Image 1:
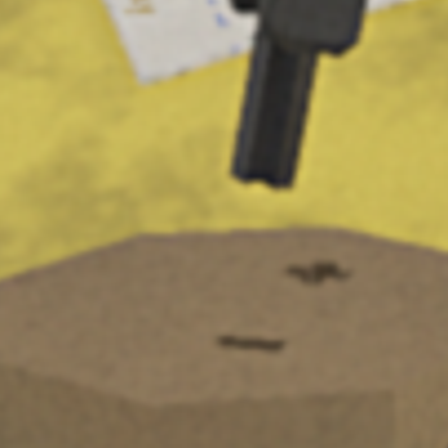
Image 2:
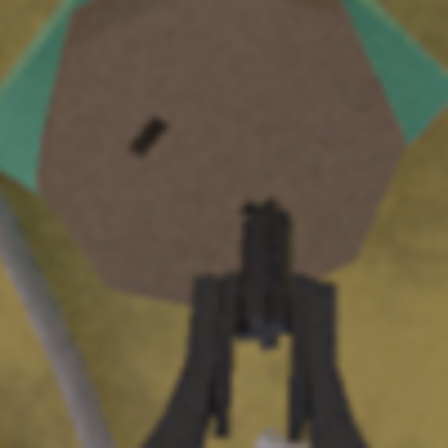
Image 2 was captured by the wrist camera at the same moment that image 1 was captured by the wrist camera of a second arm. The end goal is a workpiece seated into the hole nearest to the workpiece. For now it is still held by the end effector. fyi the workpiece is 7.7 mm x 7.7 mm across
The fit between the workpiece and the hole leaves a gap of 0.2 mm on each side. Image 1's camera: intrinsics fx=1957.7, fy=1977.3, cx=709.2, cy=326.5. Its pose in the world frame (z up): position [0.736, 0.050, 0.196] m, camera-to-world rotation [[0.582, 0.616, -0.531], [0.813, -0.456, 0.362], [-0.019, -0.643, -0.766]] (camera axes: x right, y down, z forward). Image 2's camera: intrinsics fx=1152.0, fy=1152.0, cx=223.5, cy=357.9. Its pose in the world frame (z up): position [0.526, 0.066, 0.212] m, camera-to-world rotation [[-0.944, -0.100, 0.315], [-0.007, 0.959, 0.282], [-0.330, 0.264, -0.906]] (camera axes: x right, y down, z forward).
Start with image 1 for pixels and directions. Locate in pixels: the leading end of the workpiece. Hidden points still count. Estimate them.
(262, 179)
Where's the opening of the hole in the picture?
(317, 272)
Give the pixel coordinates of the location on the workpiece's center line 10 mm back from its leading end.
(278, 95)
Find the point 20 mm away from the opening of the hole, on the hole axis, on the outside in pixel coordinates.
(313, 104)
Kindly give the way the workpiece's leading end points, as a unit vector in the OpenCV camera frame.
[-0.25, 0.91, 0.33]
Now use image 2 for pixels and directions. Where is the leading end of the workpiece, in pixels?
(267, 219)
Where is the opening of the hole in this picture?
(262, 218)
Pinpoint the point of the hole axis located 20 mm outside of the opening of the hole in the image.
(274, 281)
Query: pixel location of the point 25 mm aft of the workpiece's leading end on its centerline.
(263, 331)
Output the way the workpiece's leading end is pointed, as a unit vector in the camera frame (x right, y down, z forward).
[0.05, -0.72, 0.69]
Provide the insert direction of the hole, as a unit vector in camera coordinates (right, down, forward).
[-0.07, -0.59, 0.80]
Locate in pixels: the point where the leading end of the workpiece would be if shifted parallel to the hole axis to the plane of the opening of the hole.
(260, 184)
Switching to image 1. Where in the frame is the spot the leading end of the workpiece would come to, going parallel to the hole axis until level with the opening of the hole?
(265, 281)
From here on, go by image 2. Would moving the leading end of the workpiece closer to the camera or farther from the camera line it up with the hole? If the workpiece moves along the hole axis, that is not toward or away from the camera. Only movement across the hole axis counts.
Farther
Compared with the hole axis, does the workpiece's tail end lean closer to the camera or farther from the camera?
Farther
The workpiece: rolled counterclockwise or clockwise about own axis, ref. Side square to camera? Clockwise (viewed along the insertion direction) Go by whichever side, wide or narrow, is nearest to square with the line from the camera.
Counterclockwise
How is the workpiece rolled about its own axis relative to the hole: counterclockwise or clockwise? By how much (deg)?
Clockwise, 31°
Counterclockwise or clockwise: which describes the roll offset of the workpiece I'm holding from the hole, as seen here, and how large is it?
Clockwise, 31°.
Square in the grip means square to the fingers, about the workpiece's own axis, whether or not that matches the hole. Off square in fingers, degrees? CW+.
-19°
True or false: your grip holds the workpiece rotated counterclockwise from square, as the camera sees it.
True
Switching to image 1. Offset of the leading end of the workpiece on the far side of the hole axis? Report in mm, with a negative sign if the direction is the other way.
-3
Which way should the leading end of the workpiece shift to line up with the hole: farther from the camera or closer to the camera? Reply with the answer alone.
Farther
